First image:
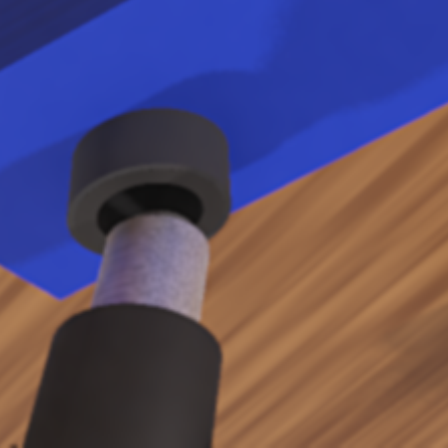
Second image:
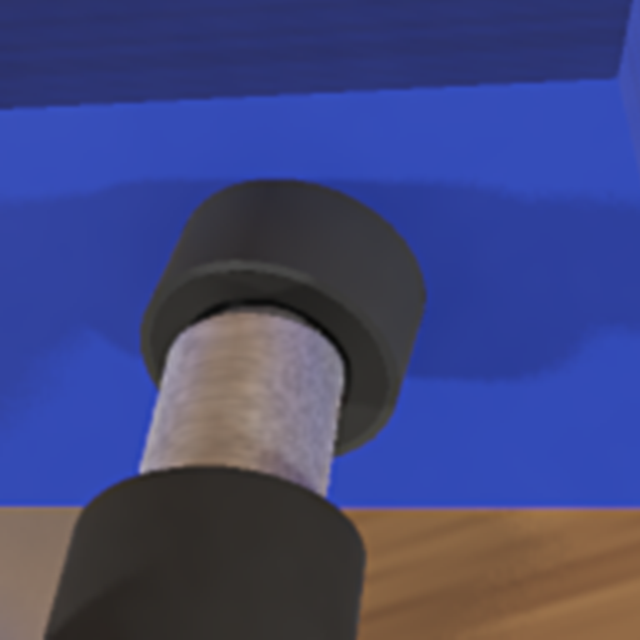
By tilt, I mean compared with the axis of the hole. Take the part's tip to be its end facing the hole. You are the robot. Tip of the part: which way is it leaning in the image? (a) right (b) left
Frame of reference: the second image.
b
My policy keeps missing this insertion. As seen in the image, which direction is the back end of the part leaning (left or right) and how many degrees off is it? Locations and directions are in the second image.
Right, 10 degrees
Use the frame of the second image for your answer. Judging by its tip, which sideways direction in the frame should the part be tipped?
Right
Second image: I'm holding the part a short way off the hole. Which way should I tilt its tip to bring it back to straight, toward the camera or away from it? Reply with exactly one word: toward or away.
away
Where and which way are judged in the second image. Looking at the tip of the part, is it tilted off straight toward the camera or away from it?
Toward
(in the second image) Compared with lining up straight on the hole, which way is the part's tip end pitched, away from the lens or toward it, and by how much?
Toward the lens, 4°
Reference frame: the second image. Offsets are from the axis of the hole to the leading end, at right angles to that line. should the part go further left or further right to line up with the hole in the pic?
further right
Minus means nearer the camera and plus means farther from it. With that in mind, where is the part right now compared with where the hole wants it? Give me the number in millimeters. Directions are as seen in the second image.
-2.8 mm
